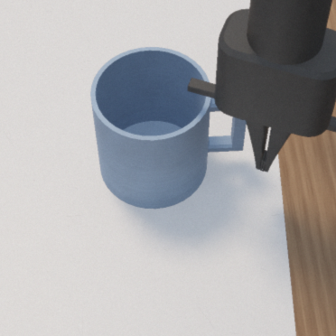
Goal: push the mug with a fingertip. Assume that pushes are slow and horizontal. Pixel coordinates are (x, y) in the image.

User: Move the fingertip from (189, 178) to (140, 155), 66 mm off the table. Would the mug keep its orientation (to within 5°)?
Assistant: No.

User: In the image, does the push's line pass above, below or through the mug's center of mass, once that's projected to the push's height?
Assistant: Below it

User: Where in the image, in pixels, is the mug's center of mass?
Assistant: (160, 134)

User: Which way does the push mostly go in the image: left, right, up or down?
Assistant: left
